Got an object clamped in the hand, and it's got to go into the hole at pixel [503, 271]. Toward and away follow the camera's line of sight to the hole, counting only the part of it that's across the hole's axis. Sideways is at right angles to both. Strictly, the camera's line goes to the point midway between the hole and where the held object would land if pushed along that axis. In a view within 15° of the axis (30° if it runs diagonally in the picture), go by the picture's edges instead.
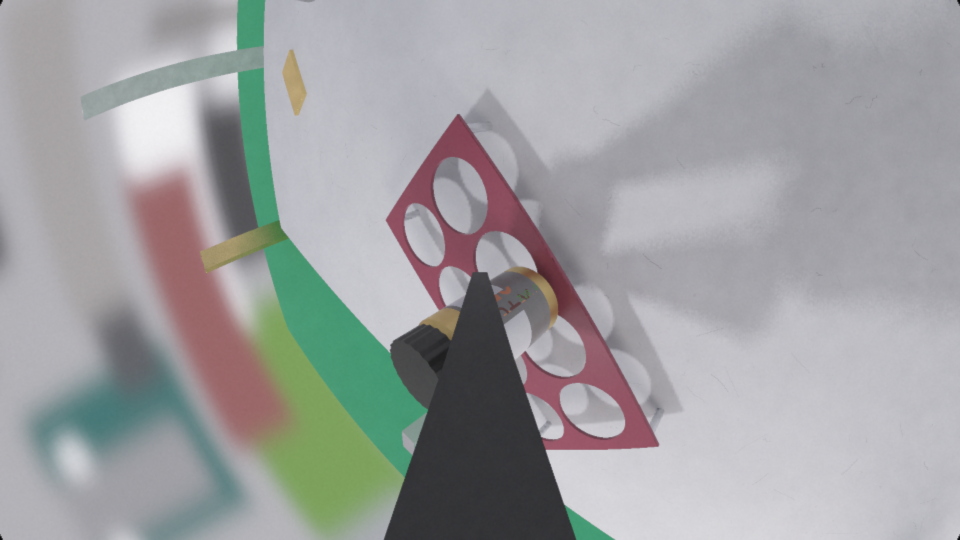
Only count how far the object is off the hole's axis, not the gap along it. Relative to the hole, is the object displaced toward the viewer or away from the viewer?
Toward the viewer

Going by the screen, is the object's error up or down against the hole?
The error is down on the screen.

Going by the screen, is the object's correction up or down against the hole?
The correction is up on the screen.
